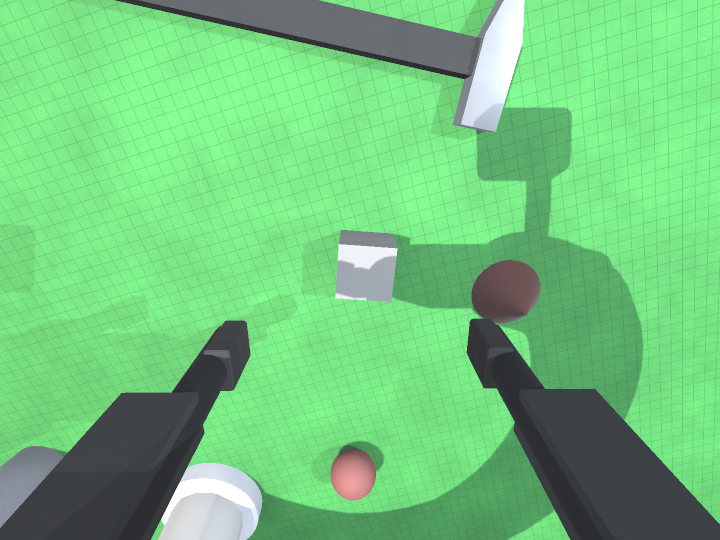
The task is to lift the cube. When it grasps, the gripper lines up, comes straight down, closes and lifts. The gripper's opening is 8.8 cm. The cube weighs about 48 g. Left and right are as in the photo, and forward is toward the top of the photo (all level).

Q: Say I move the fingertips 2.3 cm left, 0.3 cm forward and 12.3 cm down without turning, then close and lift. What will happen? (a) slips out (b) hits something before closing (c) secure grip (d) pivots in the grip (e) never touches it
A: b
